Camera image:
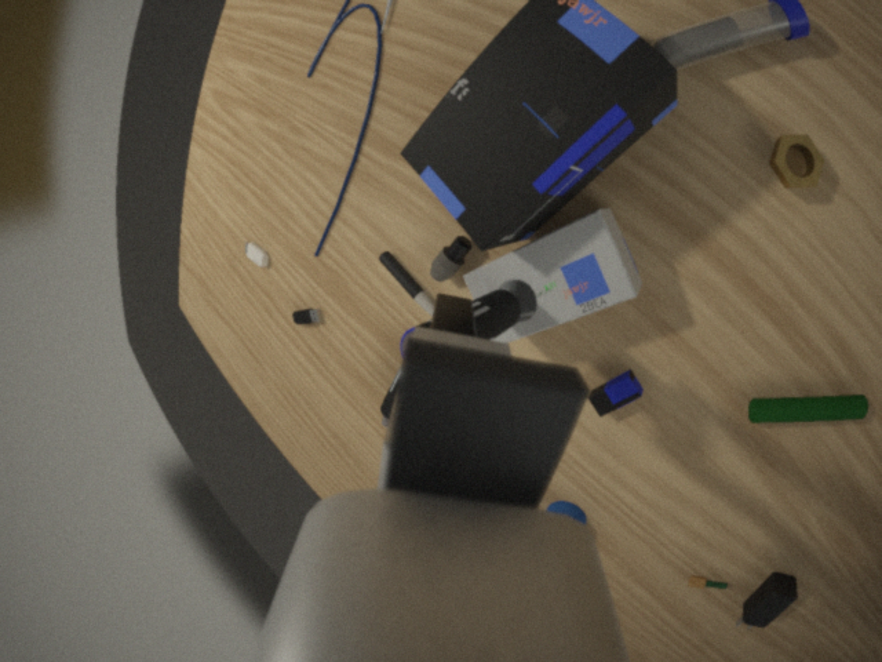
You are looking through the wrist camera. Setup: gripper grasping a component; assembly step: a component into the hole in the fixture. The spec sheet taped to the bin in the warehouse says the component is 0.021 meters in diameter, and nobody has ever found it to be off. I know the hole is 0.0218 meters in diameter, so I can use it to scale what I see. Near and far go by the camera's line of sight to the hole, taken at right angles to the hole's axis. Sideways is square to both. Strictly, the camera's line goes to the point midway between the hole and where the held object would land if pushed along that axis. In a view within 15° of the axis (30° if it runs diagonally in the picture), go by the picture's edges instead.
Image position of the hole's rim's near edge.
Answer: (532, 290)

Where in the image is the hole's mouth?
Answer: (516, 300)

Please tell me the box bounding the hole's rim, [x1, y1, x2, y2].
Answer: [498, 280, 535, 319]

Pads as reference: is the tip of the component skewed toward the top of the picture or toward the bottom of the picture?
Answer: up

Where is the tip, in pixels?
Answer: (502, 308)

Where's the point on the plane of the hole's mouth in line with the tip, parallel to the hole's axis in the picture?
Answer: (510, 304)

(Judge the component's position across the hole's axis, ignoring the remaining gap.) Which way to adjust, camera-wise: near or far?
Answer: Near.

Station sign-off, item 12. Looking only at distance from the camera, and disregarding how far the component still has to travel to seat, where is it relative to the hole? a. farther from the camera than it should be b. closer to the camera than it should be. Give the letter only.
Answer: a

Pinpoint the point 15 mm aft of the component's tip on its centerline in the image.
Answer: (489, 316)

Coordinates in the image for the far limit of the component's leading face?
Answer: (488, 317)
